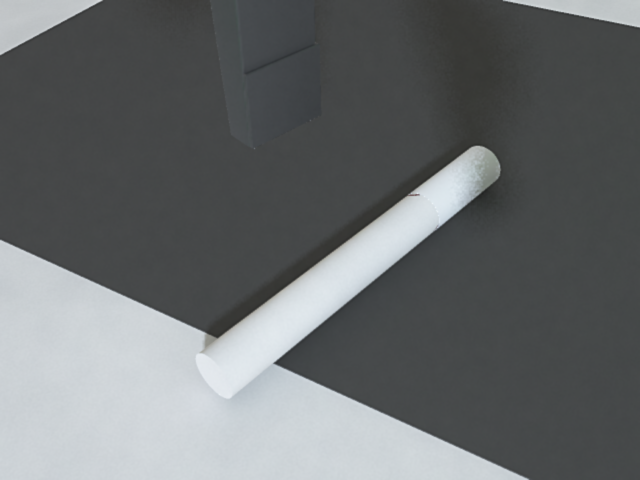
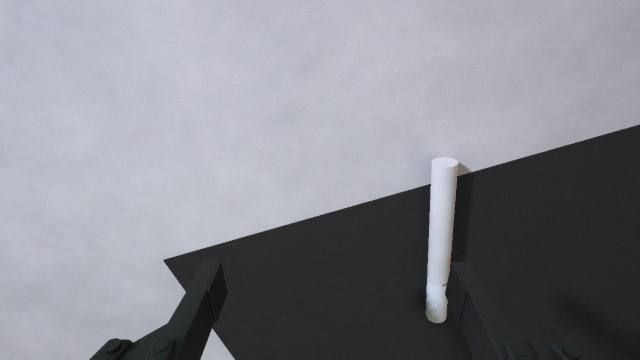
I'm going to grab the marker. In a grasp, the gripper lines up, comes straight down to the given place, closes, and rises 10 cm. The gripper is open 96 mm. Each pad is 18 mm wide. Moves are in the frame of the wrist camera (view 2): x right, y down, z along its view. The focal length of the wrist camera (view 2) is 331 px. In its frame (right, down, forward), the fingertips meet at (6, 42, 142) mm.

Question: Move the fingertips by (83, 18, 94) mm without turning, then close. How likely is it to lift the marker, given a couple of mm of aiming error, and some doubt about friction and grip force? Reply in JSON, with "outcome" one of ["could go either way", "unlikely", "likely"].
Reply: {"outcome": "unlikely"}

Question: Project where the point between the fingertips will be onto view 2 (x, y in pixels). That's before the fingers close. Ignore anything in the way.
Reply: (445, 263)

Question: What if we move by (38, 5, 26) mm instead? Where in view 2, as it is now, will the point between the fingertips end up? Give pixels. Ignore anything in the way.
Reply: (406, 271)

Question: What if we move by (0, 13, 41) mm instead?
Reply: (331, 279)

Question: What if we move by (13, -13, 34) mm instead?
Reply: (355, 234)

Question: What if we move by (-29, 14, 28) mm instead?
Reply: (275, 289)

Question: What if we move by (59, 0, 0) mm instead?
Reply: (471, 277)

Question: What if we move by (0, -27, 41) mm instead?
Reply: (331, 206)
